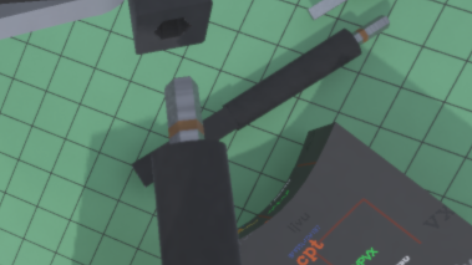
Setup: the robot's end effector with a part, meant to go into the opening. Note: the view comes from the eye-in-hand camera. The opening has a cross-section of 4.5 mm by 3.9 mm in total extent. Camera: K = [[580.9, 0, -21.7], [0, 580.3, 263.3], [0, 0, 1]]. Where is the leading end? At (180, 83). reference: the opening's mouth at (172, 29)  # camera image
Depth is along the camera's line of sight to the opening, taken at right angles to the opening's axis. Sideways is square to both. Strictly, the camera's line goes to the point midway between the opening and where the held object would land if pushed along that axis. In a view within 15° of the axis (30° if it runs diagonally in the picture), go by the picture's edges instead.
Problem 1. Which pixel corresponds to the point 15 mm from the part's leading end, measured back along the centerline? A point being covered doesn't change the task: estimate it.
(193, 194)

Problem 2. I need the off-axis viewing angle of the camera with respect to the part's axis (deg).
60

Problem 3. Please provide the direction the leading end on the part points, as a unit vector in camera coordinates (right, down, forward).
[-0.01, -0.97, 0.26]

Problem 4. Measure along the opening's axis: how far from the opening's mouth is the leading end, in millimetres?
8 mm

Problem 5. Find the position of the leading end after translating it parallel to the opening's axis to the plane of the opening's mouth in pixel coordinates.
(171, 29)

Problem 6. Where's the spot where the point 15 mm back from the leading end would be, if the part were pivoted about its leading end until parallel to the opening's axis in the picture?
(198, 193)

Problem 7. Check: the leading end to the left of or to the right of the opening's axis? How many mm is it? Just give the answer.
0 mm

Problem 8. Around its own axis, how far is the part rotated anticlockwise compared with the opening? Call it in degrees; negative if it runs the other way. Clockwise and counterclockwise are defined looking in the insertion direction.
-2

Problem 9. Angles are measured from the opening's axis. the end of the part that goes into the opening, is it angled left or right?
right

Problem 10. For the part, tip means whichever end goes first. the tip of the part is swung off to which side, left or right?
right
